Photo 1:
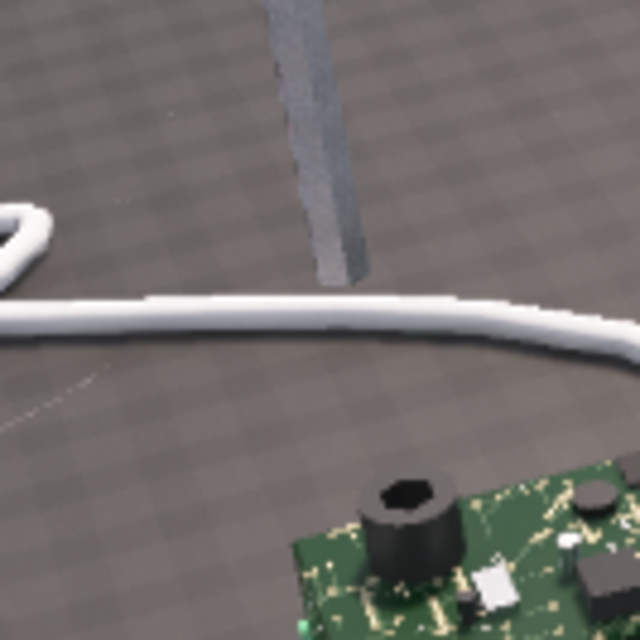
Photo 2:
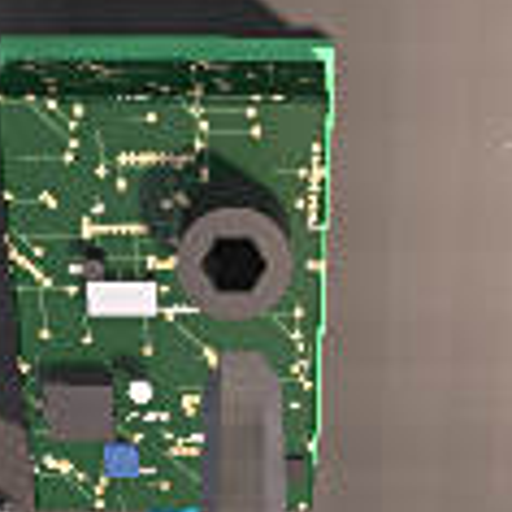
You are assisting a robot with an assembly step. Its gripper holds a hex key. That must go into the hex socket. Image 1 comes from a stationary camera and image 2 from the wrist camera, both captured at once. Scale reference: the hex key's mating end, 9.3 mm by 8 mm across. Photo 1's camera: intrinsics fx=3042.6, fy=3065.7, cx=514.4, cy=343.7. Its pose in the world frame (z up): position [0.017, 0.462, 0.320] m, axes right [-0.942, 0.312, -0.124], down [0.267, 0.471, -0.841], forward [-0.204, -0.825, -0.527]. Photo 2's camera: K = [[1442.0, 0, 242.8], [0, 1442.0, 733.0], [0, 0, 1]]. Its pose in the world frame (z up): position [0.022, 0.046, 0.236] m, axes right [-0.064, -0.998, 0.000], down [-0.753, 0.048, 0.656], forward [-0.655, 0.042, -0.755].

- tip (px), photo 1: (343, 275)
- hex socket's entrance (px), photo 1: (407, 494)
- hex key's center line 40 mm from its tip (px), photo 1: (300, 48)
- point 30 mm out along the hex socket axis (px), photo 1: (380, 341)
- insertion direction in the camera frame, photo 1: [0.12, 0.84, 0.53]
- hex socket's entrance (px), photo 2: (234, 265)
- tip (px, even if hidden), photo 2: (242, 381)
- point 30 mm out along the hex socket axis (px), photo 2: (232, 361)
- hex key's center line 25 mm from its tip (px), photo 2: (242, 490)
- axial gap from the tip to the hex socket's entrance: 42.7 mm
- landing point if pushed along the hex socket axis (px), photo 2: (242, 239)
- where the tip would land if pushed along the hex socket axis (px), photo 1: (383, 496)
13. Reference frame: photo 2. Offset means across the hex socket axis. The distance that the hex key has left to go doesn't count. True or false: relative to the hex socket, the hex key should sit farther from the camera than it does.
True
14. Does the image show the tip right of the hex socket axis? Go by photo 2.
yes
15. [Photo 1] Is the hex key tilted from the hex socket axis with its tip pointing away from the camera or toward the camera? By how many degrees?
toward, 0.1 deg
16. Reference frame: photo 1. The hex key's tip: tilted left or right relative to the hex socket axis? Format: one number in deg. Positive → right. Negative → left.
0.5
